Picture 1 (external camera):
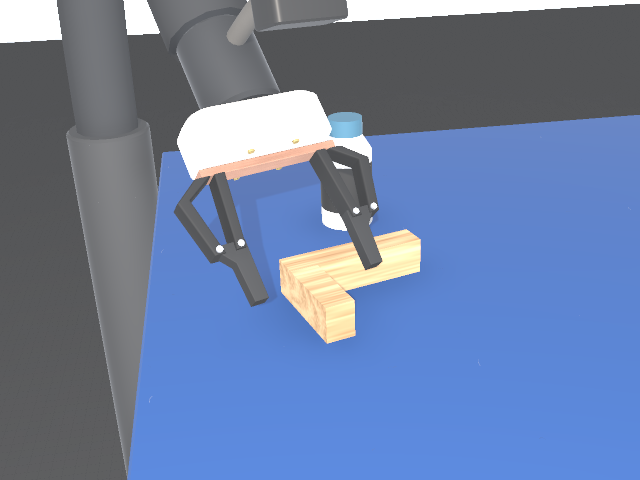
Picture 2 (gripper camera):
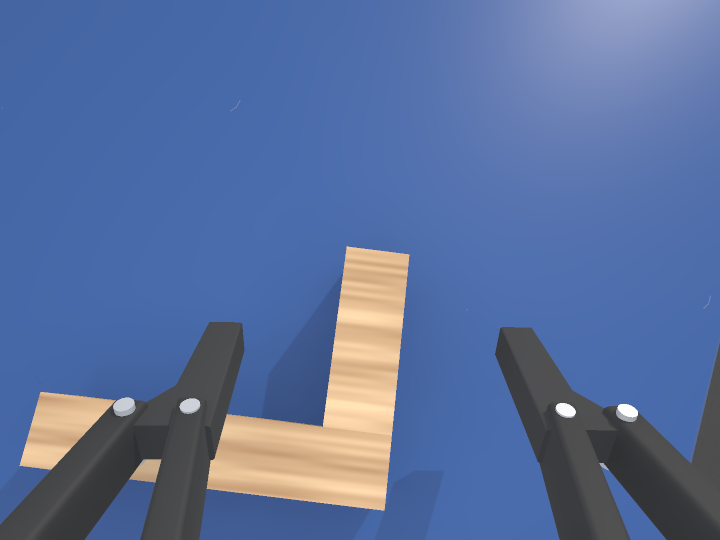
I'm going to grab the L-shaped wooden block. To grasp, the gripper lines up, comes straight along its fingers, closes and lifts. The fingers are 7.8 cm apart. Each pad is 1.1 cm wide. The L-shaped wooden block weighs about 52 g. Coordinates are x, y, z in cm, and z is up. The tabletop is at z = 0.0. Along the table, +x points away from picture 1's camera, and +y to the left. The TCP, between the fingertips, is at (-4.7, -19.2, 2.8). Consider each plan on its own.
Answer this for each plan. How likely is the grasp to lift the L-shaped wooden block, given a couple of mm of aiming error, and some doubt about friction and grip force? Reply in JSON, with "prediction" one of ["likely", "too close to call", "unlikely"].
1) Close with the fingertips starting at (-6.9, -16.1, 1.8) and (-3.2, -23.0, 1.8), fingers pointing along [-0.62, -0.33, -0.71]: {"prediction": "likely"}
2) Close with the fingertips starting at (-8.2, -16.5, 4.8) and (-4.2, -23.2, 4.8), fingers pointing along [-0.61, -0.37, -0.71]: {"prediction": "unlikely"}
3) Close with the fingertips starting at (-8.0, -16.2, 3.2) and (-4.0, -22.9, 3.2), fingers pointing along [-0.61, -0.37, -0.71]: {"prediction": "unlikely"}
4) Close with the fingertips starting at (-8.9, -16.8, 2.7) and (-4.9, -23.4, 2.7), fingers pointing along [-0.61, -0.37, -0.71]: {"prediction": "too close to call"}
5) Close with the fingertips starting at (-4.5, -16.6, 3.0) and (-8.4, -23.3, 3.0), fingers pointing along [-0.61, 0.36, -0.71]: {"prediction": "unlikely"}
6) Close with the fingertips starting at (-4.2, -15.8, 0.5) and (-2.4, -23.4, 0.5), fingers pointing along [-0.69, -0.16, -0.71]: {"prediction": "unlikely"}
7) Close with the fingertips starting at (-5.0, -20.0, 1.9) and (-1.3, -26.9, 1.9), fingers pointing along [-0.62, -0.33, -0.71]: {"prediction": "unlikely"}
